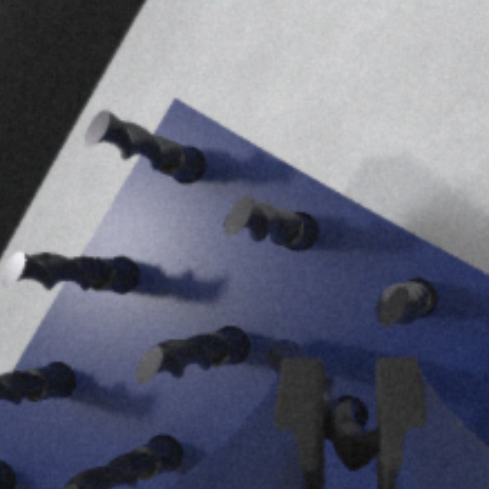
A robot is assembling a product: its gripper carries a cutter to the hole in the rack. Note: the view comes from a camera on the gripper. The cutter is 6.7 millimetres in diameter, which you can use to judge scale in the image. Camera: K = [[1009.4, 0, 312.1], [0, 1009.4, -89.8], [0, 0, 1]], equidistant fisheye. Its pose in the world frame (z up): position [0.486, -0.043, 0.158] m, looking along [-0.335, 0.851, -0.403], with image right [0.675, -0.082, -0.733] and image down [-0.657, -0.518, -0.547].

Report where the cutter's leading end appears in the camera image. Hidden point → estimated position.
(285, 356)
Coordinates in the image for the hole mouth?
(347, 415)
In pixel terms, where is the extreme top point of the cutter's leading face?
(285, 342)
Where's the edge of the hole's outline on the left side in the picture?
(326, 414)
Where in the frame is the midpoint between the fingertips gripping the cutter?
(350, 415)
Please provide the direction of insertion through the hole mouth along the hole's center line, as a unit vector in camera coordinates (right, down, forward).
[0.16, 0.35, 0.92]
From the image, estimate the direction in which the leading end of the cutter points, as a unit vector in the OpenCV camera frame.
[-0.17, 0.25, 0.95]
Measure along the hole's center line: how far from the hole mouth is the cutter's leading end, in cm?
Can't tell exactly from nearly end-on: probably 0.70 to 2.80 cm. A side view would settle it.
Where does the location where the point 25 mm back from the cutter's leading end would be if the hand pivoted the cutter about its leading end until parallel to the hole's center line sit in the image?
(255, 367)
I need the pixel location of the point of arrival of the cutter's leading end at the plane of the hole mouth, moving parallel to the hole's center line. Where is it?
(295, 352)
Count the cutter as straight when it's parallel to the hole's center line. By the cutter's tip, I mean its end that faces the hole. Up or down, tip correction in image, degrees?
Down 6°
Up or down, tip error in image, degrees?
Up 6°
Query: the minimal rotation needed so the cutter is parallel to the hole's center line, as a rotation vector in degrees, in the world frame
[-14, -14, -3]
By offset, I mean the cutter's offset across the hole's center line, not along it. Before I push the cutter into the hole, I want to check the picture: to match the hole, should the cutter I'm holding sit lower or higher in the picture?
lower
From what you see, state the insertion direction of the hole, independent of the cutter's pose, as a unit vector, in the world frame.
[-0.43, 0.59, -0.68]
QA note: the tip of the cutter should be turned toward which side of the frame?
Right
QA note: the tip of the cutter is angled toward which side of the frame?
Left
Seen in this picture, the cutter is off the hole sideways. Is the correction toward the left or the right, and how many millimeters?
Toward the right, 10.2 mm
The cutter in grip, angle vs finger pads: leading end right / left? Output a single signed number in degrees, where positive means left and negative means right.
12
